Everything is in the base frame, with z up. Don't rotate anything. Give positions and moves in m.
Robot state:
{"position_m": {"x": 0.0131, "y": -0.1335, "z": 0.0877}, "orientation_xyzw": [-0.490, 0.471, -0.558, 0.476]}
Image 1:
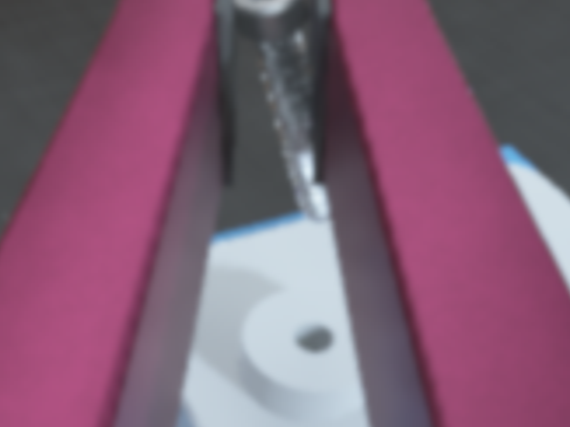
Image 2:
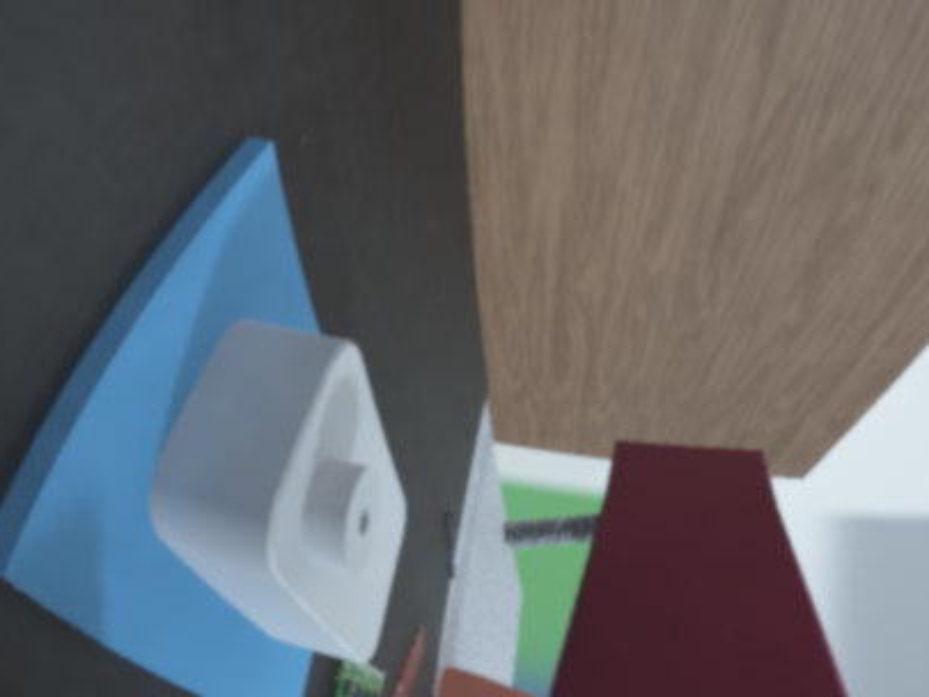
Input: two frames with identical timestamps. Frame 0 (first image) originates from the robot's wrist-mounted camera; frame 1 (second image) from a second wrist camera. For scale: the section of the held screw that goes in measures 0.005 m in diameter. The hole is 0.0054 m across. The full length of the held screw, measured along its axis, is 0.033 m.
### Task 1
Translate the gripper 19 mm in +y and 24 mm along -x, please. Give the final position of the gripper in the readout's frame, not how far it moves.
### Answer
{"x": -0.0109, "y": -0.1145, "z": 0.0877}
